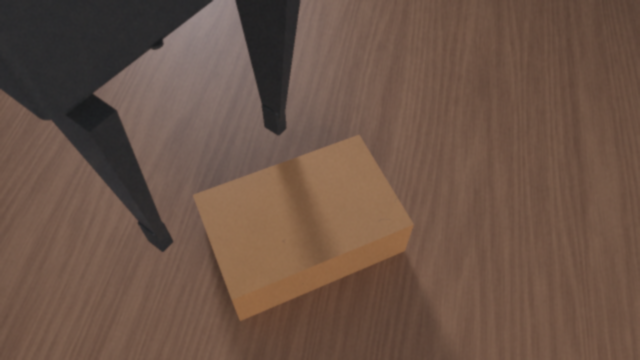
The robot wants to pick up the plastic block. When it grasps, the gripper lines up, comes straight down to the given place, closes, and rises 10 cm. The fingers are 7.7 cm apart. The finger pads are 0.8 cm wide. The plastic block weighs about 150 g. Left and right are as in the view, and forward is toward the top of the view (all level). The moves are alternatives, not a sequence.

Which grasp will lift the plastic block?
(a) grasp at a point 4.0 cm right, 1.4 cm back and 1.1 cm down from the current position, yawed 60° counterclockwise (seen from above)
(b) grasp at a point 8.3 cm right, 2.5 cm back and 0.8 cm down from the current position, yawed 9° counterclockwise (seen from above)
(a)

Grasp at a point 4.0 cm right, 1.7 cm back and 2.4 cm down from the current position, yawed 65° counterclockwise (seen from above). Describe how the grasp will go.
It's held firmly, and lifts cleanly.

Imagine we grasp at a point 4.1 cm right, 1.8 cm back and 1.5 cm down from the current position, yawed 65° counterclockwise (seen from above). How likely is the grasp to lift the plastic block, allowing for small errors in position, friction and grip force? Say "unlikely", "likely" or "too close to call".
likely

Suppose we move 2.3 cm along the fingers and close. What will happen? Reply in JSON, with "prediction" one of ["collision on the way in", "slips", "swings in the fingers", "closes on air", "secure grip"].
{"prediction": "slips"}

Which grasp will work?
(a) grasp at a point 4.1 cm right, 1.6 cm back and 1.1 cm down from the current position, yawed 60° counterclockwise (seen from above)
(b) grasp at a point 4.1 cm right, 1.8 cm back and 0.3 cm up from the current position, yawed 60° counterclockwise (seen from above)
(a)
